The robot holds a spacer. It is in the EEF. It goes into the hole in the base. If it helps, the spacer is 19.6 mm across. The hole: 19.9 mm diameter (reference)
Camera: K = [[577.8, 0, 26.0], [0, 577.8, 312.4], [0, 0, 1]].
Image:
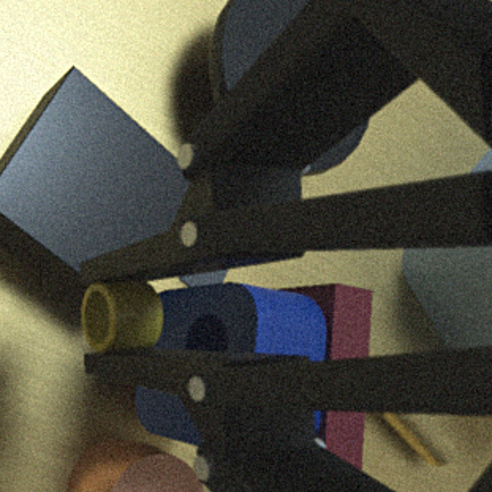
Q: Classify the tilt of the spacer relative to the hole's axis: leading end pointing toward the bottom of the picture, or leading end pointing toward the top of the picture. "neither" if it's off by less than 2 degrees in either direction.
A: Up

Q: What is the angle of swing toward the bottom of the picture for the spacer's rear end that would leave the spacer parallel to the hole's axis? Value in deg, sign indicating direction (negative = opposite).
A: -9

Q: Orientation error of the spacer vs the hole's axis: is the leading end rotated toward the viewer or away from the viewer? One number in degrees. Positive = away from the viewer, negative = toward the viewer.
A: 1

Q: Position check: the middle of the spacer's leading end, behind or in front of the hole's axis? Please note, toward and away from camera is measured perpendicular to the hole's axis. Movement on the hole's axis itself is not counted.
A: In front

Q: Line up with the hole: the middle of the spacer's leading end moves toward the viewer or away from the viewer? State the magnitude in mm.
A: Away, 2.4 mm
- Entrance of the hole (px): (205, 345)
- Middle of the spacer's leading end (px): (142, 315)
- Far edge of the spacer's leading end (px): (124, 313)
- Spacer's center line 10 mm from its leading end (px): (111, 316)
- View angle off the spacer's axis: 57 degrees
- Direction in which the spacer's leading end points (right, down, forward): [0.93, -0.03, 0.37]
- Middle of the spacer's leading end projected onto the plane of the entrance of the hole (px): (213, 326)
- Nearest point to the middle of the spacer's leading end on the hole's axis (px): (134, 336)
